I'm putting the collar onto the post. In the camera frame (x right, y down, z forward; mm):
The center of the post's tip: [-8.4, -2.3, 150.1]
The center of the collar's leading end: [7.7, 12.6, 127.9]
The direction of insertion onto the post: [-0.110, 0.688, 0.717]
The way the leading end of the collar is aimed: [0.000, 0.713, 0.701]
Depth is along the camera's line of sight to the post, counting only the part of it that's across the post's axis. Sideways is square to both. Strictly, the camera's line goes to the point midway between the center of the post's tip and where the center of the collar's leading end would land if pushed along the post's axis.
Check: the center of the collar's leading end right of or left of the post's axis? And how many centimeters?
1.83 cm right
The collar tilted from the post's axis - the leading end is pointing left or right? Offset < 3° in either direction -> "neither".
right
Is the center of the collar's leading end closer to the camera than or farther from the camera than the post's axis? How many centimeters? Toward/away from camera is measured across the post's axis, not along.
2.41 cm closer
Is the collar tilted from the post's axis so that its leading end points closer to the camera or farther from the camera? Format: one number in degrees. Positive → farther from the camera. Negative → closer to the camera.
-1
